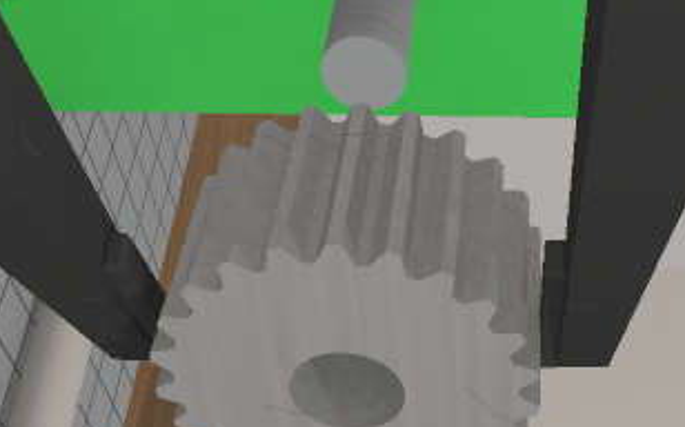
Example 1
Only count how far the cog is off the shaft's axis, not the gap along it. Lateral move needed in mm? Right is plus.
-4.1 mm
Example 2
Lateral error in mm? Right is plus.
4.1 mm
